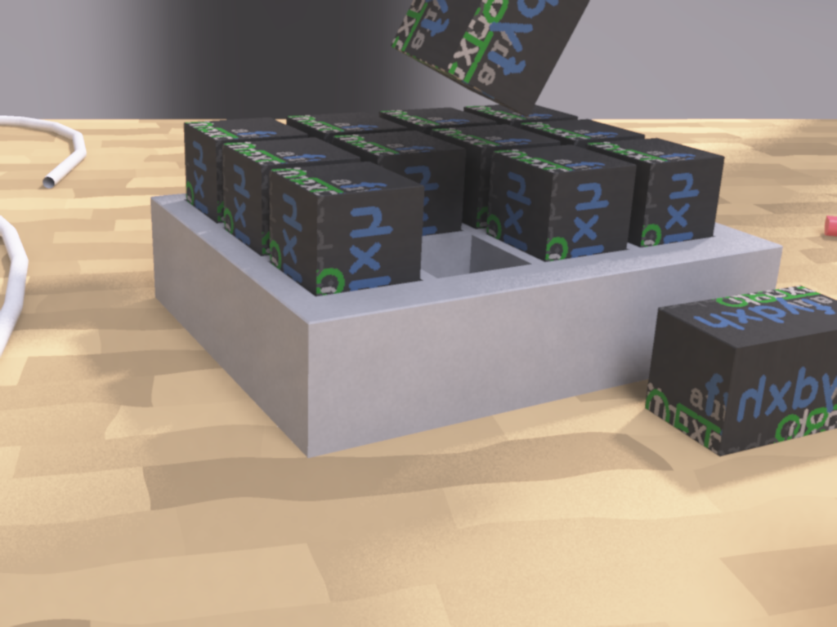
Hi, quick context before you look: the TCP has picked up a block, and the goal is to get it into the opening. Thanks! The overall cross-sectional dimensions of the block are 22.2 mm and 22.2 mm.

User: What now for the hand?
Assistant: Swing the block's back end 25° left and 10° to the near side, pivoting on its tip. Move the block 0.0015 m right. Then slide it straight in.

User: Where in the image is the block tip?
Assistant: (458, 81)

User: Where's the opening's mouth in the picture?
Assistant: (455, 255)

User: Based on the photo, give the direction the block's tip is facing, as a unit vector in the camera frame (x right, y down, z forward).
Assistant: [-0.46, 0.87, 0.18]

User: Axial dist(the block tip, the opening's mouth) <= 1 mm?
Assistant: No

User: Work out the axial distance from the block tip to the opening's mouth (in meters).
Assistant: 0.0360

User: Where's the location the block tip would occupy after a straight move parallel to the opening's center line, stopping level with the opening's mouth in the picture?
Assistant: (448, 253)
